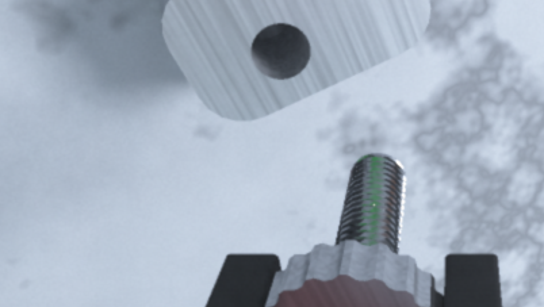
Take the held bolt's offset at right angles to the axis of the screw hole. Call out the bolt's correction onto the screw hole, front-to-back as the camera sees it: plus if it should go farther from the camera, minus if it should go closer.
-21.1 mm
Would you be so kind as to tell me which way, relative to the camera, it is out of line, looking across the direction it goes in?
Away from the camera
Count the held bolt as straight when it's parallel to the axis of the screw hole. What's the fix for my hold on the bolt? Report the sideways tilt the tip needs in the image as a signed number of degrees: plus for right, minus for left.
-20°
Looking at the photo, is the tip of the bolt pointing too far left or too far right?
It's pointing too far right.
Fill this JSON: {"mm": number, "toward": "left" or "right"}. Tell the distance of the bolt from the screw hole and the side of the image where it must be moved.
{"mm": 6.4, "toward": "left"}
